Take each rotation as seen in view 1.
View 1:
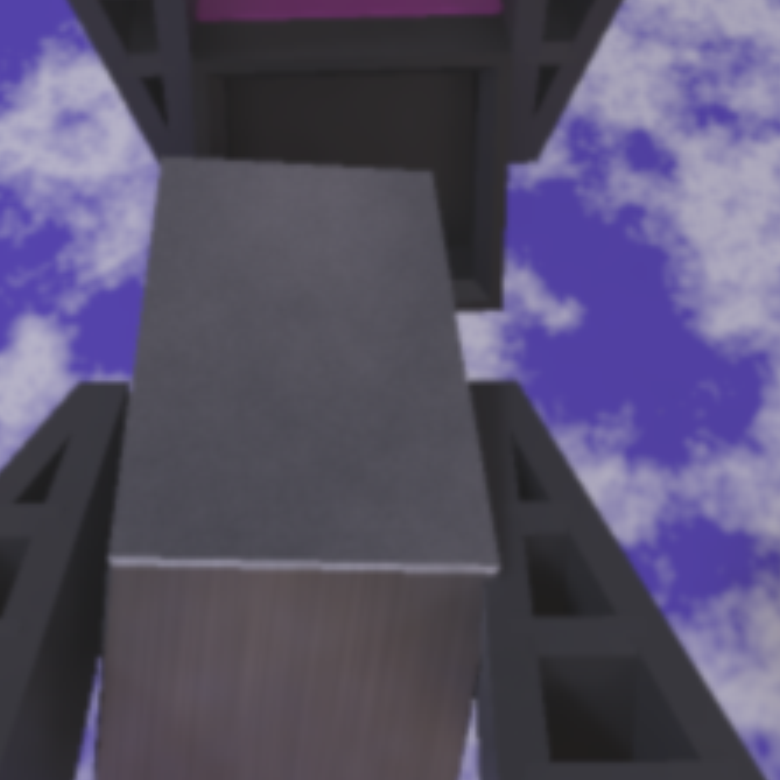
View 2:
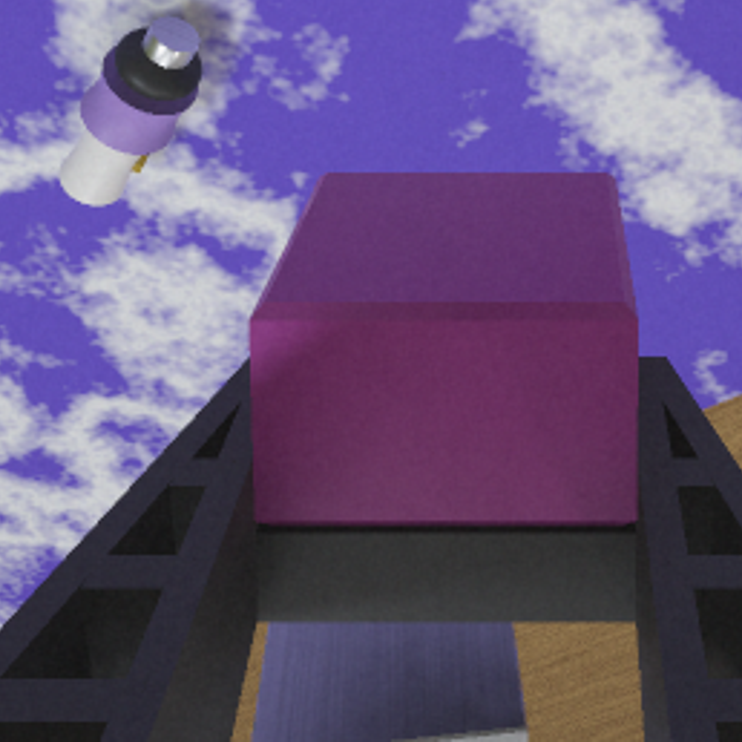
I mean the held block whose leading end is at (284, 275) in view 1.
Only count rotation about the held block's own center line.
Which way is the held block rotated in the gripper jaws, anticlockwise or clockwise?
Clockwise
